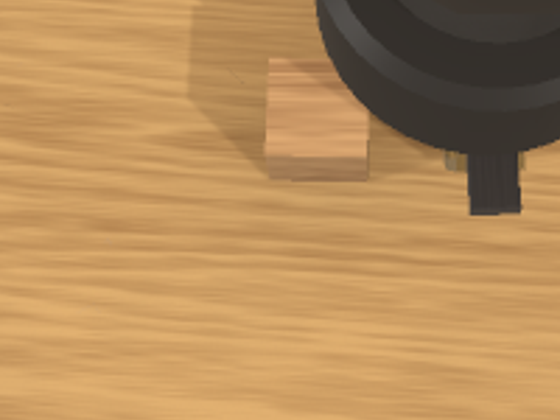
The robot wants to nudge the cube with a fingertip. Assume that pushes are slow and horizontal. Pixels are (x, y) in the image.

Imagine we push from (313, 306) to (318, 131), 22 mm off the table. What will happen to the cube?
It slides along with almost no turn.
